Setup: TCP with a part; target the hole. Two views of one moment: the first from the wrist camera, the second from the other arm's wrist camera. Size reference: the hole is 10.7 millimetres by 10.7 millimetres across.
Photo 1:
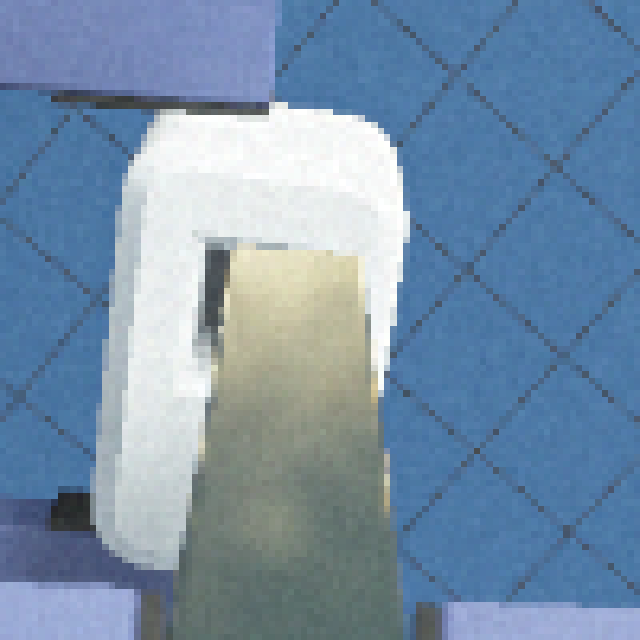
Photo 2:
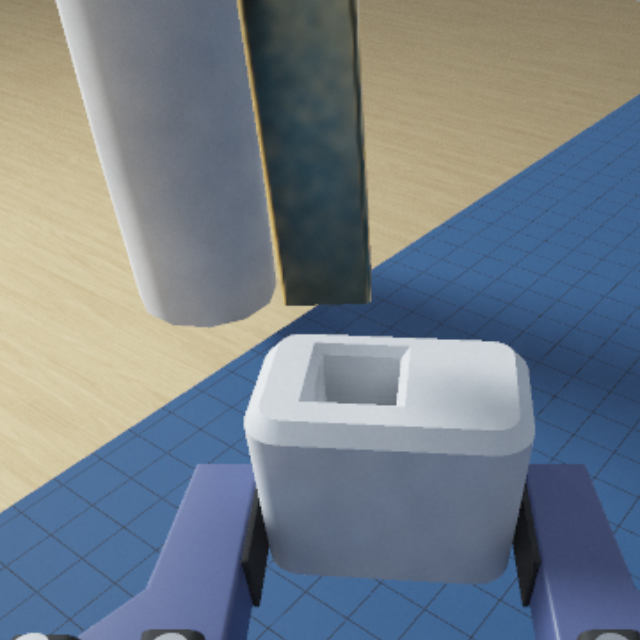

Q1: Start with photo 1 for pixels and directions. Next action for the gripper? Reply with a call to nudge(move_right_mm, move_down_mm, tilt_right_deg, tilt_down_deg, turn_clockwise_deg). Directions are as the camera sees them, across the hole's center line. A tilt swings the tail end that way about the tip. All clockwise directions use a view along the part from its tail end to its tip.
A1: nudge(-2.9, 2.9, 0, 1, 5)
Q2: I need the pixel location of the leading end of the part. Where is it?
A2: (295, 316)
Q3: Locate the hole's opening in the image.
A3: (261, 323)
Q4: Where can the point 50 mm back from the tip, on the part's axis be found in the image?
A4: (290, 488)
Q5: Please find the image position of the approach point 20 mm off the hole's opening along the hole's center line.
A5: (254, 384)
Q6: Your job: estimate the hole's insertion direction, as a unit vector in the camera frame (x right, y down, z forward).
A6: [0.00, -0.44, 0.90]
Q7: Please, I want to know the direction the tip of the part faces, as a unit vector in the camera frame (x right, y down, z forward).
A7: [0.00, -0.42, 0.91]
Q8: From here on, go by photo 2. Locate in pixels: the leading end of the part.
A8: (328, 283)
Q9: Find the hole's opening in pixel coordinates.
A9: (357, 372)
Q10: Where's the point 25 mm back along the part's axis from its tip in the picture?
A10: (303, 20)
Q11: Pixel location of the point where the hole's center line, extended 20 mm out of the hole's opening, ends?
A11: (350, 211)
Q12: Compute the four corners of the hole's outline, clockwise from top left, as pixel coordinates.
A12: (321, 347), (401, 350), (396, 400), (309, 396)
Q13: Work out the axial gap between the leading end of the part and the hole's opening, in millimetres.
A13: 11 mm
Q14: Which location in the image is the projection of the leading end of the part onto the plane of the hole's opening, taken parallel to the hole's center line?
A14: (334, 360)
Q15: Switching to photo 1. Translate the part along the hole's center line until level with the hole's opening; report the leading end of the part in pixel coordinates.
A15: (297, 287)
